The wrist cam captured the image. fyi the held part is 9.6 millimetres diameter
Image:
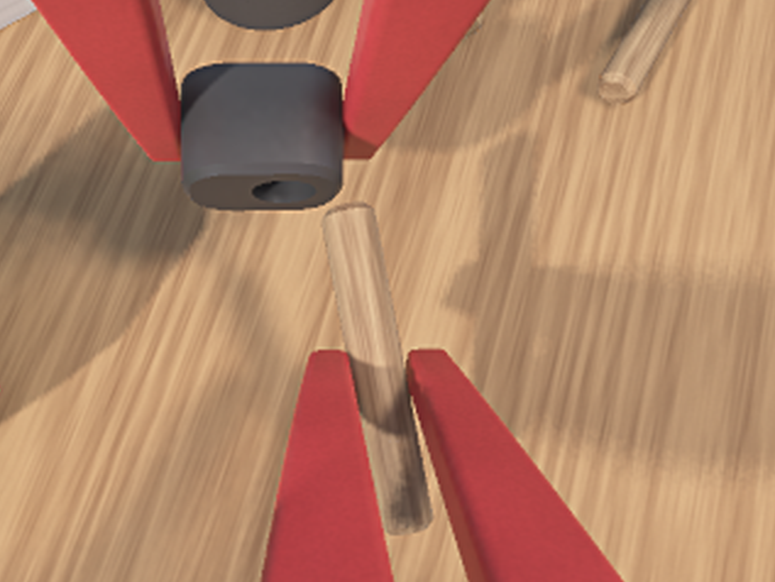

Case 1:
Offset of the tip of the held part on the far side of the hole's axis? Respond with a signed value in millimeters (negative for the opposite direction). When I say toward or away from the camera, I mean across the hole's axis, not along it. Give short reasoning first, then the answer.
Tip at (346, 207), hole at (283, 192)
Gap along the axis ≈ 2.0 mm
Pushed straight in, it lands at (346, 196)
Its miss has a component of 6.3 px away from the camera
Scale that way ≈ 1.95 px/mm
Offset = 6.3 / 1.95 = 3.2 mm
Answer: +3.2
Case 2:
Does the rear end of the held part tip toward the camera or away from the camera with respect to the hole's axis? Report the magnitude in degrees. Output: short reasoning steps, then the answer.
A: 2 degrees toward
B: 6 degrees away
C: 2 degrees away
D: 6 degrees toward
If it were straight, the held part would be seen about 72° from end-on
It's seen about 78° from end-on
Its rear end leans 78 - 72 = 6° away from the camera, so its tip points toward the camera
Answer: B
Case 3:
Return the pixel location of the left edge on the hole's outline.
(251, 193)
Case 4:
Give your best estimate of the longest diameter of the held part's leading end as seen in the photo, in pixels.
39 px
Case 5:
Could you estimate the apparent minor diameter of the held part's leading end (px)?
8 px
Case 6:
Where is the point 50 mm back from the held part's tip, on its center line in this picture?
(400, 488)
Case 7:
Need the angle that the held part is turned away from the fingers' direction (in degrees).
59 degrees
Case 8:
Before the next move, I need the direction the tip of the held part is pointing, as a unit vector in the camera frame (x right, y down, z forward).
[-0.19, -0.98, 0.00]
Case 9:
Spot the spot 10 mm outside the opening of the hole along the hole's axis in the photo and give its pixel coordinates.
(284, 249)
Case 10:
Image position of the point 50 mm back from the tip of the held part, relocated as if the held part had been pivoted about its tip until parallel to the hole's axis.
(352, 495)
